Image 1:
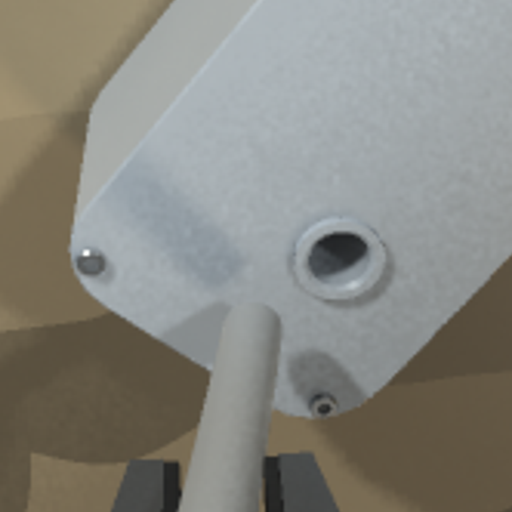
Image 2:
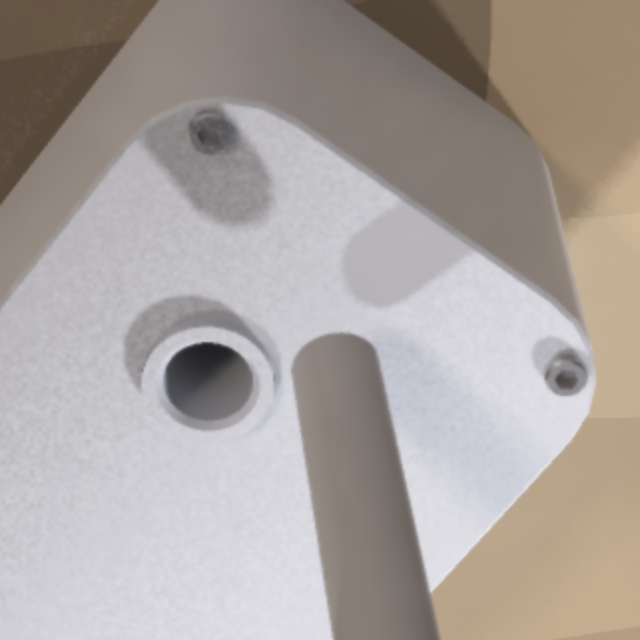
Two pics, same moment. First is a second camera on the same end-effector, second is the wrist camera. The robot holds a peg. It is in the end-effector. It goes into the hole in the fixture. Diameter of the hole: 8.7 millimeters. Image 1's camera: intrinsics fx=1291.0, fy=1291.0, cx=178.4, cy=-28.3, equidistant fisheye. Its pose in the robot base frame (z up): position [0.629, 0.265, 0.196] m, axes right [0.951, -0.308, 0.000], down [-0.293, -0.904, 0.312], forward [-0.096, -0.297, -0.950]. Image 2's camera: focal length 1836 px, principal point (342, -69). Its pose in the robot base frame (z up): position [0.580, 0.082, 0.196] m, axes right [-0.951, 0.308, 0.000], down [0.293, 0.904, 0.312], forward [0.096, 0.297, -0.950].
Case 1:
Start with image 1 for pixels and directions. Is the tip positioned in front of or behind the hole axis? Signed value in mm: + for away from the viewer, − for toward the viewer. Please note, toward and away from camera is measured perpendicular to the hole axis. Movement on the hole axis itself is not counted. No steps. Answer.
4.2
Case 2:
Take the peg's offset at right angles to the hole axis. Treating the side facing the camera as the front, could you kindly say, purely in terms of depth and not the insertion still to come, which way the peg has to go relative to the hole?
Toward the front
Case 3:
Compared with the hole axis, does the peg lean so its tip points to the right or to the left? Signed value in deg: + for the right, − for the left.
5.7
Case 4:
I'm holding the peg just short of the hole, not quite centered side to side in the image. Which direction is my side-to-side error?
Leftward.
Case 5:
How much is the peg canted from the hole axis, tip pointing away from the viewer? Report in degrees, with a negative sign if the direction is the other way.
10.4
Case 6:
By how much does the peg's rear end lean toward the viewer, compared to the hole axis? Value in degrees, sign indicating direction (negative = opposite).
10.4
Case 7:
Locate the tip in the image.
(252, 329)
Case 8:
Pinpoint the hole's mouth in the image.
(339, 261)
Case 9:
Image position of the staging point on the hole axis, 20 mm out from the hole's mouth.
(357, 342)
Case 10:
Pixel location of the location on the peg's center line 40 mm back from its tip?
(224, 480)
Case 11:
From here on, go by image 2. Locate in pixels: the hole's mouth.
(207, 385)
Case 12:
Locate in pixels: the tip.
(335, 367)
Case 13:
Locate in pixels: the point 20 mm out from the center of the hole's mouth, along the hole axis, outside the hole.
(191, 513)
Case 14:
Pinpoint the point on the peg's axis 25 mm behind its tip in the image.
(375, 578)
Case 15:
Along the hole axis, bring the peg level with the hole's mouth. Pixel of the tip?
(335, 327)
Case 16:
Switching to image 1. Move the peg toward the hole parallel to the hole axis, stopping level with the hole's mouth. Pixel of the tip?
(250, 301)
